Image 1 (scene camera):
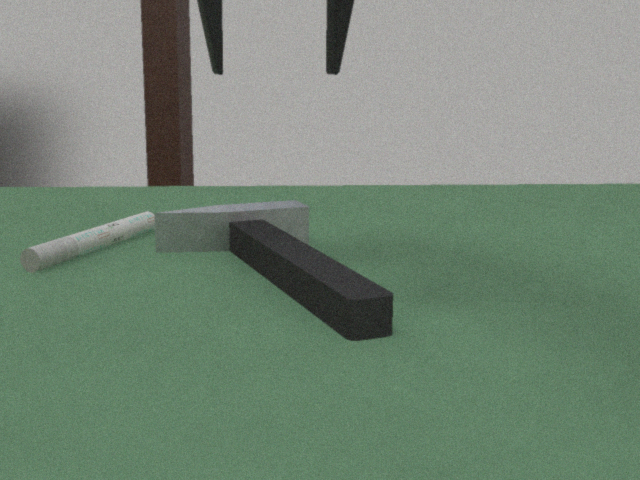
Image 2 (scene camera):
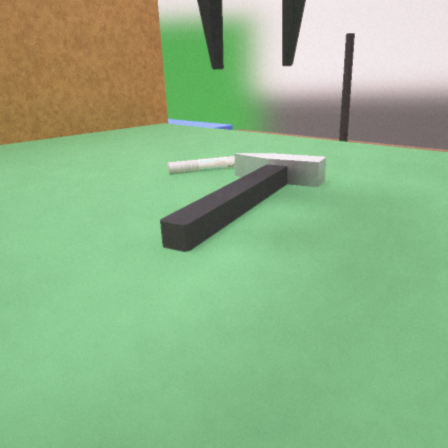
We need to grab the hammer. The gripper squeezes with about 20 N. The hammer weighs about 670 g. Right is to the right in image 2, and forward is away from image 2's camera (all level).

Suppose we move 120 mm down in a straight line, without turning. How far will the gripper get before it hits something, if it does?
All the way
